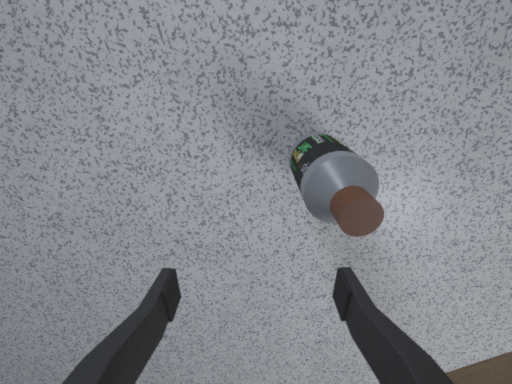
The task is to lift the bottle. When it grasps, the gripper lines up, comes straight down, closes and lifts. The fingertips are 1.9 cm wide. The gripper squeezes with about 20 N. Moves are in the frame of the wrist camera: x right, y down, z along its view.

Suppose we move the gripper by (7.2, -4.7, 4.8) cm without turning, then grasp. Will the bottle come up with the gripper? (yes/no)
yes

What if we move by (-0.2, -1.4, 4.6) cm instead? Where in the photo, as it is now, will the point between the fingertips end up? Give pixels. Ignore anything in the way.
(254, 236)

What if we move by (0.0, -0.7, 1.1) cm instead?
(256, 262)
